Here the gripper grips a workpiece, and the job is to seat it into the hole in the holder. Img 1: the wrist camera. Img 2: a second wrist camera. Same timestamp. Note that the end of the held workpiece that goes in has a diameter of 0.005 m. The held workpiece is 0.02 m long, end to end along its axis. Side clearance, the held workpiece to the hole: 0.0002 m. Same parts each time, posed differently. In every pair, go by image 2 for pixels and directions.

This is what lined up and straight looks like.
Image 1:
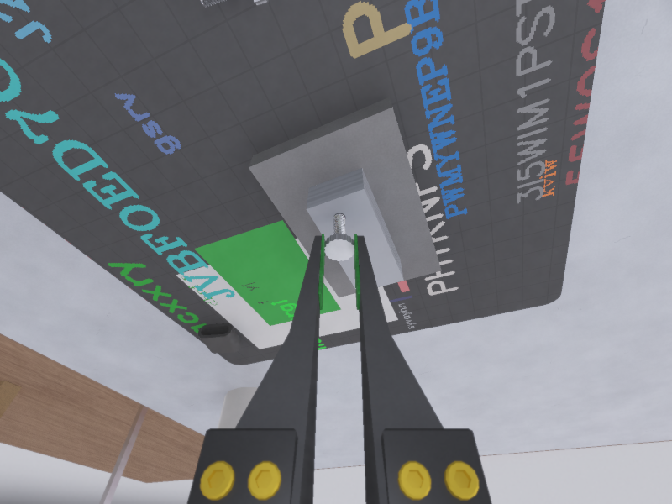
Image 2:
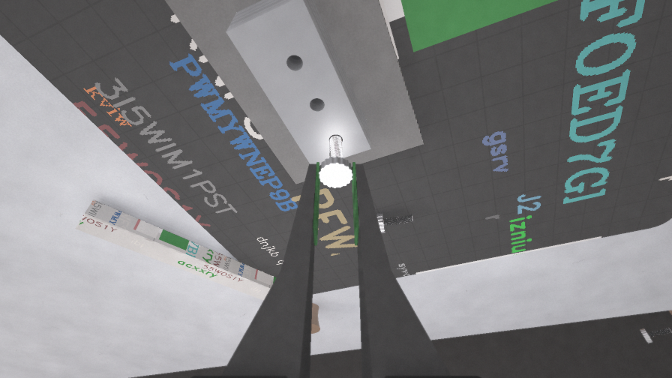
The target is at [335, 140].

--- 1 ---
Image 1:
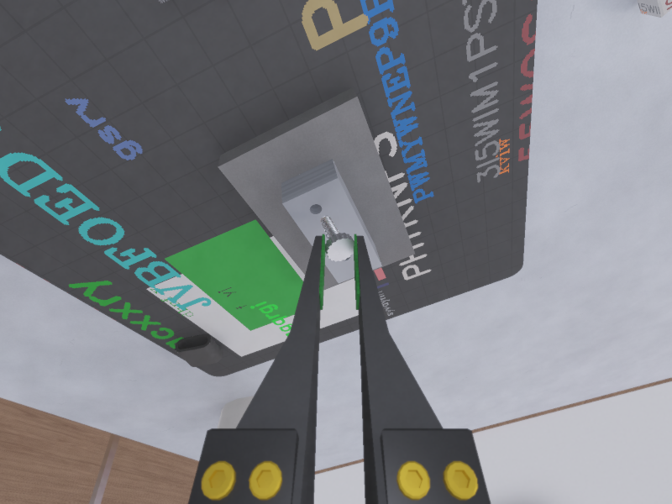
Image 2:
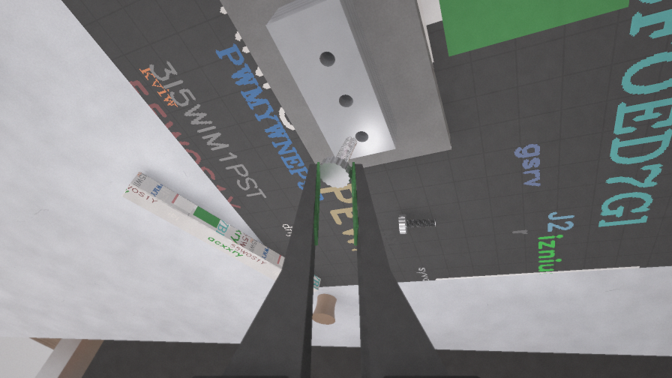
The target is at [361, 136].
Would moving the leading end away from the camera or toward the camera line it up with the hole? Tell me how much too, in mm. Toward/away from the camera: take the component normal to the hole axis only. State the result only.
1 mm away
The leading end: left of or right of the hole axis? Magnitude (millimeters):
4 mm left
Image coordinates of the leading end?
[351, 141]
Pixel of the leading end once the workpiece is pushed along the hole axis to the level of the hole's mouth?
[353, 132]

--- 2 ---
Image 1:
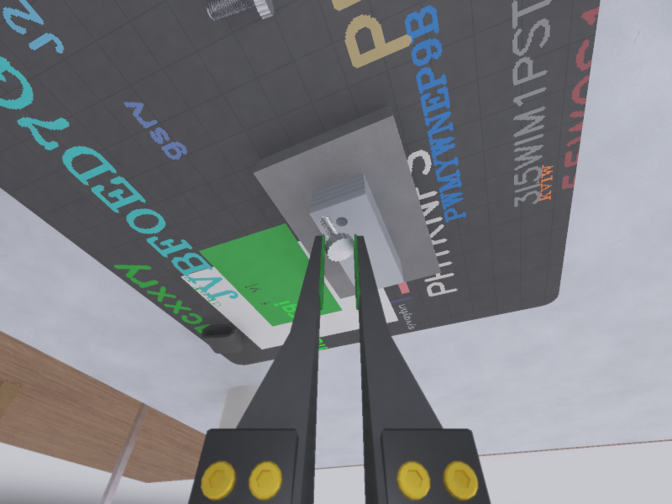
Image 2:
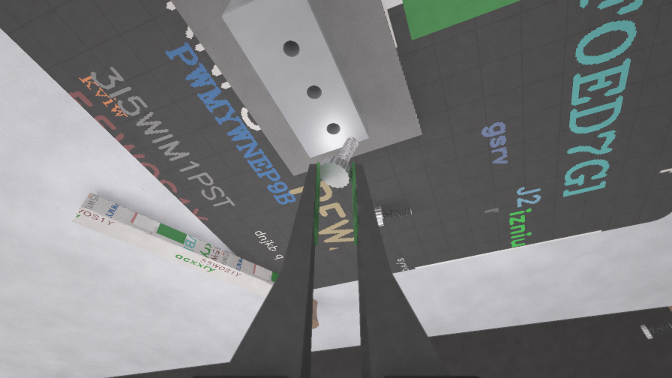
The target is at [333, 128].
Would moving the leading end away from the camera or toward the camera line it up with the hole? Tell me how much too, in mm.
4 mm toward
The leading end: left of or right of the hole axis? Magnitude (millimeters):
7 mm right
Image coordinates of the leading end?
[352, 141]
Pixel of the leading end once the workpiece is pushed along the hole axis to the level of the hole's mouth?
[352, 136]

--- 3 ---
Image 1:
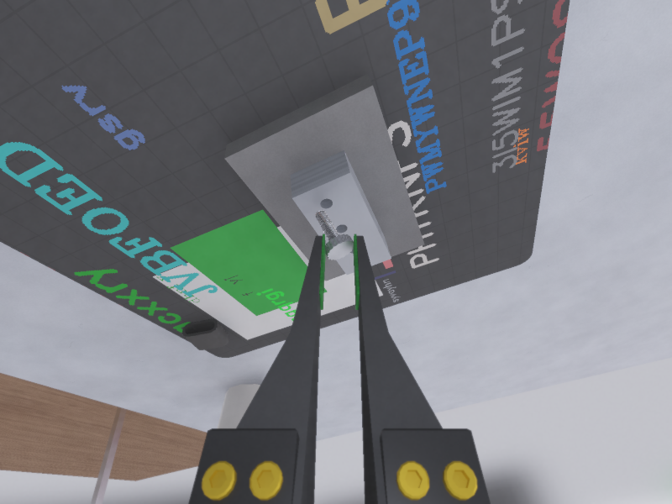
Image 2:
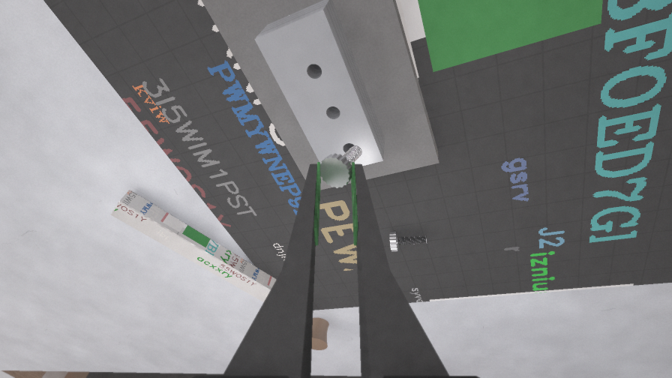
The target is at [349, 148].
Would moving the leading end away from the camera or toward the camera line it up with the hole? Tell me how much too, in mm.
2 mm away
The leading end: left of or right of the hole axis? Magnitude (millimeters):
3 mm right
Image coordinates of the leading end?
[356, 151]
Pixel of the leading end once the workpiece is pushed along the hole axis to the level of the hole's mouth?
[357, 145]
